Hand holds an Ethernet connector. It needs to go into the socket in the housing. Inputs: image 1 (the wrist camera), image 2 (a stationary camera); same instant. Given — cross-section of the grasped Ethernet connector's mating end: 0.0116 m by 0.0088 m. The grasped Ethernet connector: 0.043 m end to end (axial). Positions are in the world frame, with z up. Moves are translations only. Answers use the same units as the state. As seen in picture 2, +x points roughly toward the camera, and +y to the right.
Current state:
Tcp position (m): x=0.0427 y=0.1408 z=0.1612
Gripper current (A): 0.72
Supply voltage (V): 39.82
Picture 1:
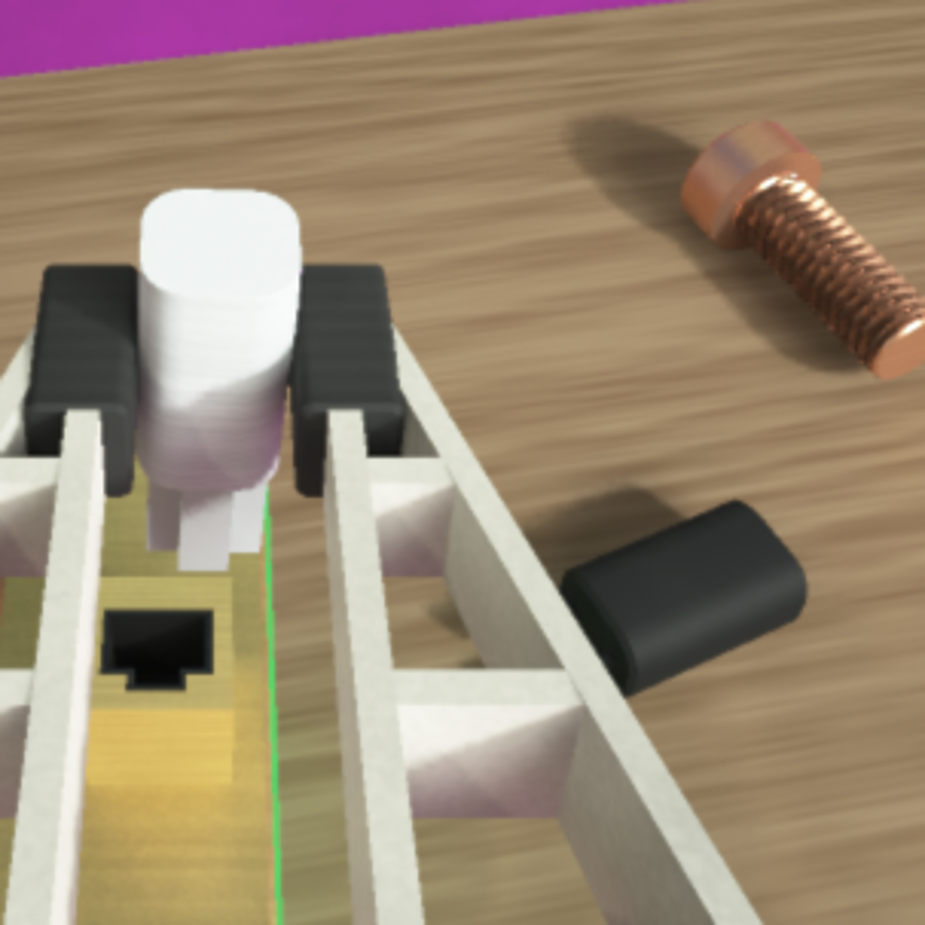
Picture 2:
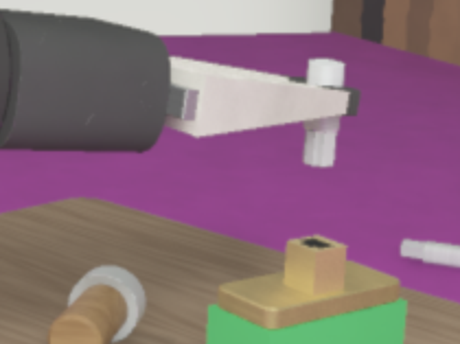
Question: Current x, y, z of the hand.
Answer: x=0.0427 y=0.1408 z=0.1612
